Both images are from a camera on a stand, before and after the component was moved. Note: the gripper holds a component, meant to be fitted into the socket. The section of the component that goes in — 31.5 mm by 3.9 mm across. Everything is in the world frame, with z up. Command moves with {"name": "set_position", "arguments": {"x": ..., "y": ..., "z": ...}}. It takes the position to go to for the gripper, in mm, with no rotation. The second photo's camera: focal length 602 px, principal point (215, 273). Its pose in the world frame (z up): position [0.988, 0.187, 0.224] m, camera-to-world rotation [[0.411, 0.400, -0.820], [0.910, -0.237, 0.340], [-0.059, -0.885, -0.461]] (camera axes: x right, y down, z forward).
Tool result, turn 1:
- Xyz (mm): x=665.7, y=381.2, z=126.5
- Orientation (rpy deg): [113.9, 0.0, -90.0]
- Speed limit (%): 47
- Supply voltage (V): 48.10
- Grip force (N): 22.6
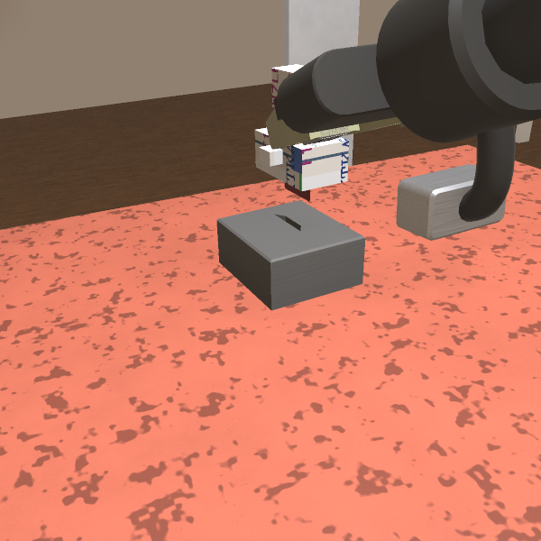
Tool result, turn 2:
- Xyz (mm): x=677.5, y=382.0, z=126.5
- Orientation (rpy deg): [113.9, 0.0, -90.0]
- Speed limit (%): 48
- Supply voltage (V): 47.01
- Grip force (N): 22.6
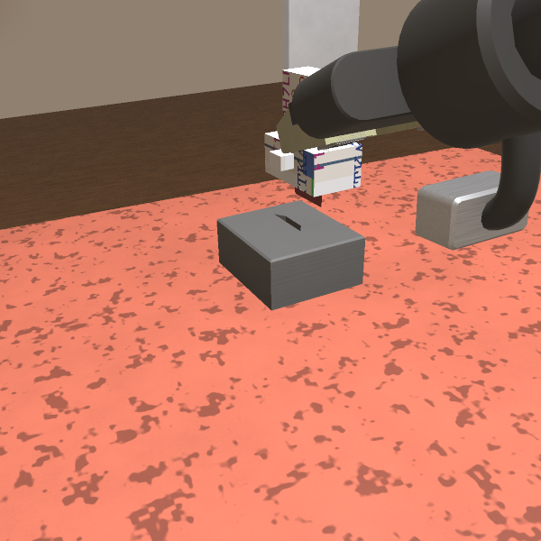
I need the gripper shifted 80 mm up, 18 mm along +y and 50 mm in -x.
{"name": "set_position", "arguments": {"x": 627.5, "y": 400.0, "z": 206.5}}
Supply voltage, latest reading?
47.01 V
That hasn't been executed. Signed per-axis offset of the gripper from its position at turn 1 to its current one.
x=11.8, y=0.8, z=0.0
